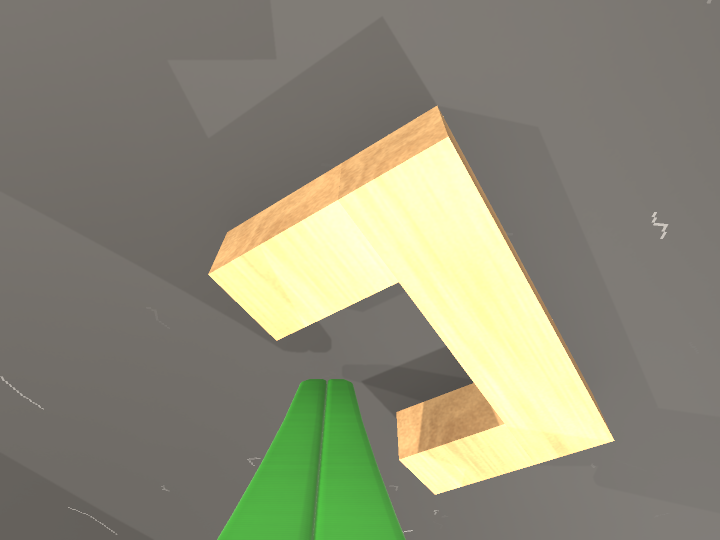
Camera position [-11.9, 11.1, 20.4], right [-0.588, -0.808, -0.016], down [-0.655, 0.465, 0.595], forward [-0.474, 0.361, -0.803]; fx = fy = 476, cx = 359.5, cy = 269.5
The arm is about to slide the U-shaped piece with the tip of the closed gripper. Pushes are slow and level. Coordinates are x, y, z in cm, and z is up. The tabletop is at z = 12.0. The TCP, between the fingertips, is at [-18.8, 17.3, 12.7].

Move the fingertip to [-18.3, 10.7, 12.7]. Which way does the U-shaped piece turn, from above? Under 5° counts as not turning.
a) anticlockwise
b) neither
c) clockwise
c
